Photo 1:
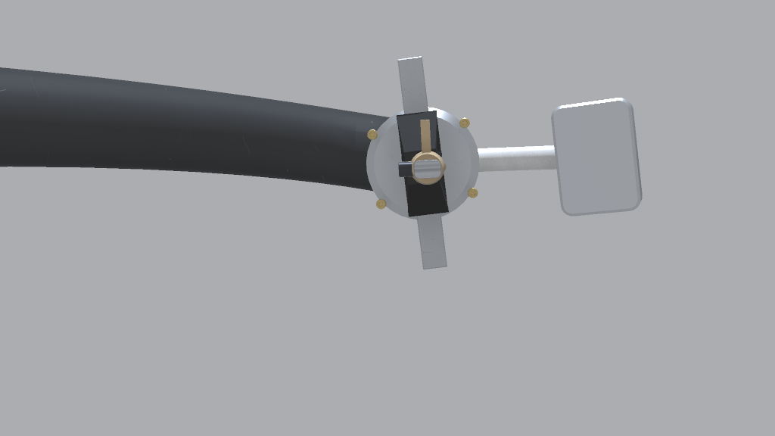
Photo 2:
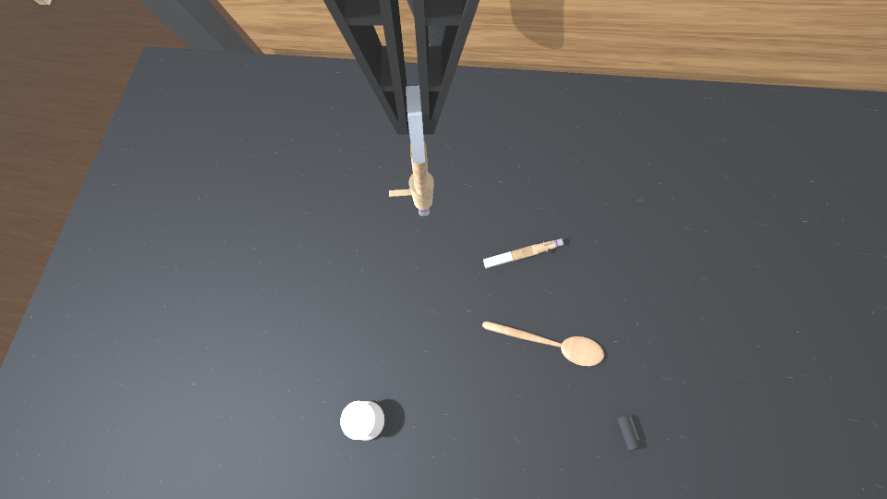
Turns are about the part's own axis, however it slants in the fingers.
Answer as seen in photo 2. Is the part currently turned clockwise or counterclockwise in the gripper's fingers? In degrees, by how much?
counterclockwise, 4.1 degrees
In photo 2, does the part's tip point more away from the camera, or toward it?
away
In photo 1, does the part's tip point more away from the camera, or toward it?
toward
